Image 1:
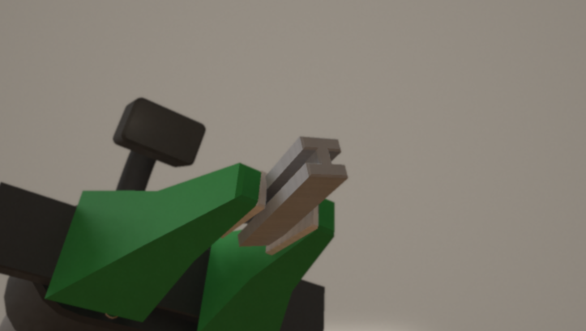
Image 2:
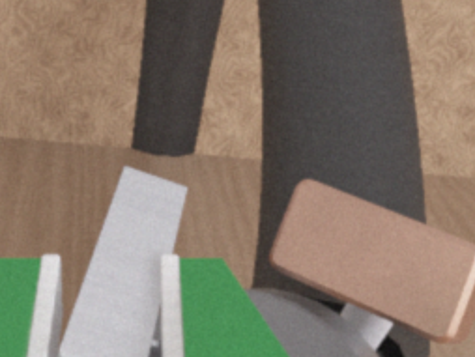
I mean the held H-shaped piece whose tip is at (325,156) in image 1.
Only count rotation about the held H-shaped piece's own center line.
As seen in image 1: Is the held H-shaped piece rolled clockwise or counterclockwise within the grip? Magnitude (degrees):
16° counterclockwise
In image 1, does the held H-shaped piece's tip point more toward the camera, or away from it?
toward
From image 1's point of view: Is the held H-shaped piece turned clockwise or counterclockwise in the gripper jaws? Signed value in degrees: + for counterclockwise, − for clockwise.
16
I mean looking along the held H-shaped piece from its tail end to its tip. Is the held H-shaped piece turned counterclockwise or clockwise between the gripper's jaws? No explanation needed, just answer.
clockwise
